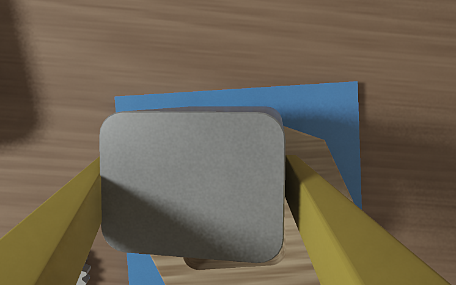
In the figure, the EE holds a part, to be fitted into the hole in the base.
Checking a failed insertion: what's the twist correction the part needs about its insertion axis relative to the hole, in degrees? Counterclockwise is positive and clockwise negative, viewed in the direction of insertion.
4°

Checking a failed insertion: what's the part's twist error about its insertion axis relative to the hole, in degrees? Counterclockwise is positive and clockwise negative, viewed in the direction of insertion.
-4°

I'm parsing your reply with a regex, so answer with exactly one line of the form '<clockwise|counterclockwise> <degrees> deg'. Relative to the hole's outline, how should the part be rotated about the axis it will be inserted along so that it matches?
counterclockwise 4 deg

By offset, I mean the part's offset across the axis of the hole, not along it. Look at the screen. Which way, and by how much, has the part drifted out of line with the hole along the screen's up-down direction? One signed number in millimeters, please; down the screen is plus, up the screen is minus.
-38.2 mm

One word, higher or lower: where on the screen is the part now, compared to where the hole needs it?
higher

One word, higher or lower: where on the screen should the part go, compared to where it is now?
lower

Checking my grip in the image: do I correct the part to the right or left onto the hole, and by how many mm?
Right, 2.9 mm

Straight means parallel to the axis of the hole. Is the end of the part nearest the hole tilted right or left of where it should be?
right

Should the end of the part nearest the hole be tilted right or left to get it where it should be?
left
